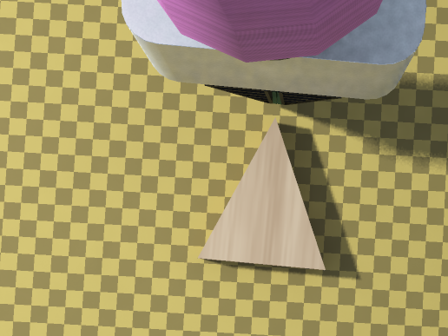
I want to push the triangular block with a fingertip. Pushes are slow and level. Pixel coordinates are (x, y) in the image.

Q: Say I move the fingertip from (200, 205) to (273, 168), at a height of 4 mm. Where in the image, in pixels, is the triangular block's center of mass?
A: (266, 215)

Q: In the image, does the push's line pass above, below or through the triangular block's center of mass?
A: Above it

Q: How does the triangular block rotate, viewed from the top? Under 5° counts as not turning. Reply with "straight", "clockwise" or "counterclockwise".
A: clockwise
